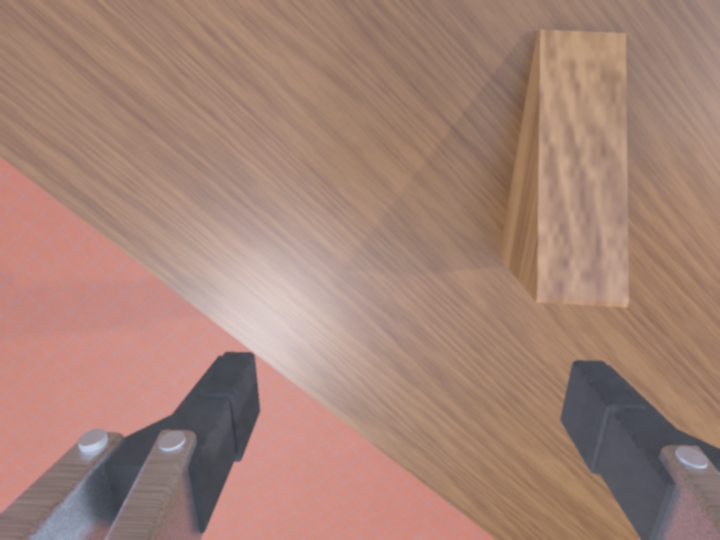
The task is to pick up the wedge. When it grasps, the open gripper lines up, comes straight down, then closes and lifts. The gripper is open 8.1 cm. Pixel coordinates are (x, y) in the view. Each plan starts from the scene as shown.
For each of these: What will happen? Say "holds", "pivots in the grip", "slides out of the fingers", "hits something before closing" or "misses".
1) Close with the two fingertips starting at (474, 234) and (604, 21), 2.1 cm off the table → slides out of the fingers
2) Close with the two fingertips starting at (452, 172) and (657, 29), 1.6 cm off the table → slides out of the fingers
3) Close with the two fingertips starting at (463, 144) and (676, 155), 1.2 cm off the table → holds
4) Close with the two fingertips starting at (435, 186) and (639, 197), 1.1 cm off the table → holds
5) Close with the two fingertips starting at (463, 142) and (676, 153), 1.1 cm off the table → holds
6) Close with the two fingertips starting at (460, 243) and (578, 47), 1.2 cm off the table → slides out of the fingers
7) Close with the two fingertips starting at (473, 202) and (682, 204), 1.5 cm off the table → holds
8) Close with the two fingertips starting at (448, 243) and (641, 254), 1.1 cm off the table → holds
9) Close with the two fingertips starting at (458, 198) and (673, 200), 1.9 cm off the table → holds
